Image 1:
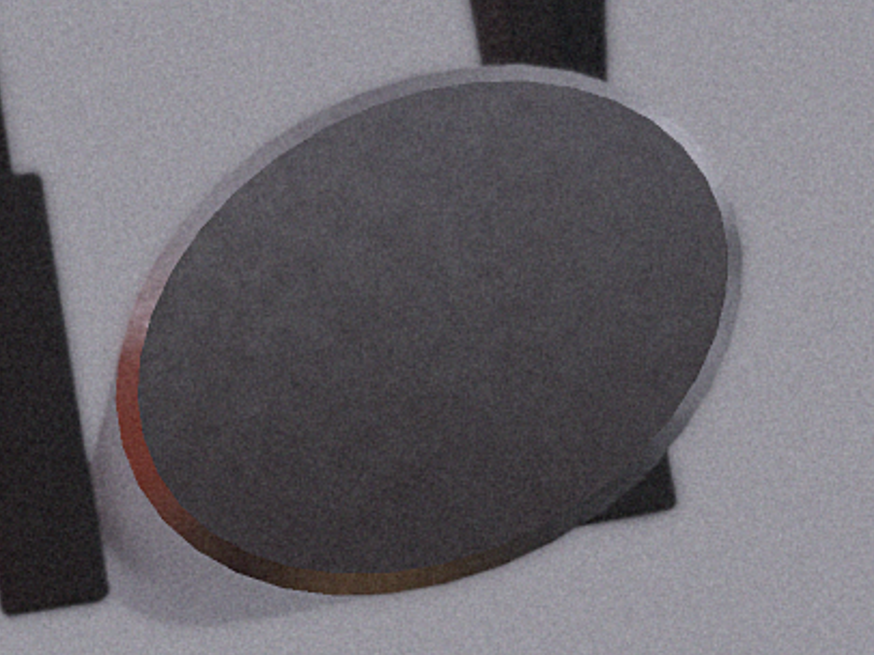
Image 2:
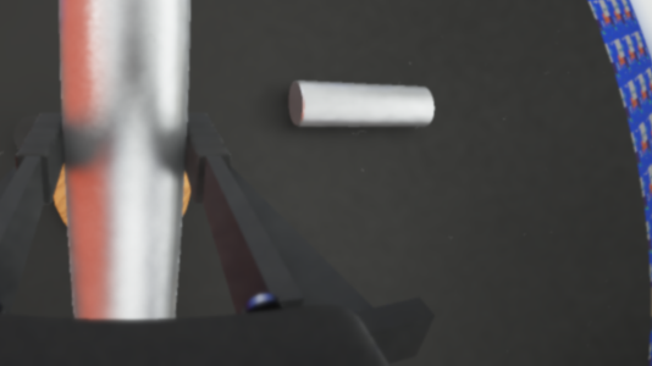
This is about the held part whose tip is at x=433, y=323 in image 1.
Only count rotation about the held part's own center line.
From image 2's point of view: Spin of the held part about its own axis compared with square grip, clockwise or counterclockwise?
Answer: Clockwise
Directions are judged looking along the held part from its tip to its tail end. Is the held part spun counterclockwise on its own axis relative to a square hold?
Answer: Yes
